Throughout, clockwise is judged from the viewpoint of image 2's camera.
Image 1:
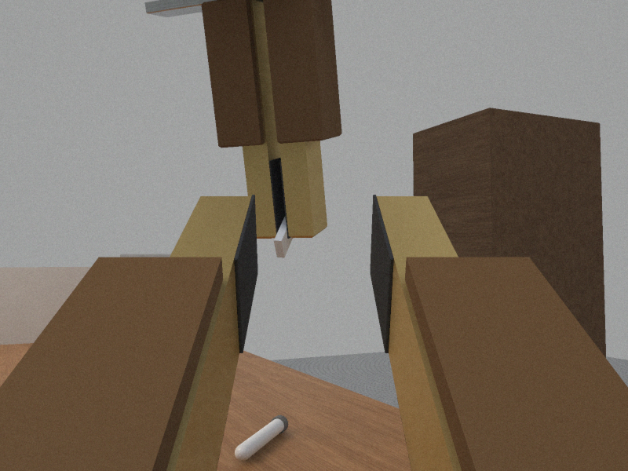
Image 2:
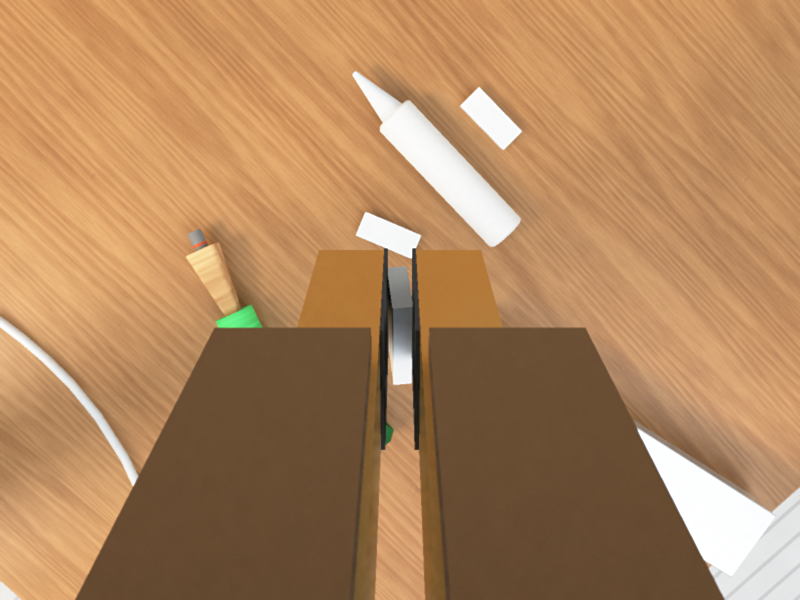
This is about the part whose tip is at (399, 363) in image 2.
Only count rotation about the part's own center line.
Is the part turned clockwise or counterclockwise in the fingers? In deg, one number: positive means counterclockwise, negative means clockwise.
6

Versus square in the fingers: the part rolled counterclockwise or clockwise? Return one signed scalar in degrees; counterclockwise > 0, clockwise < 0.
6
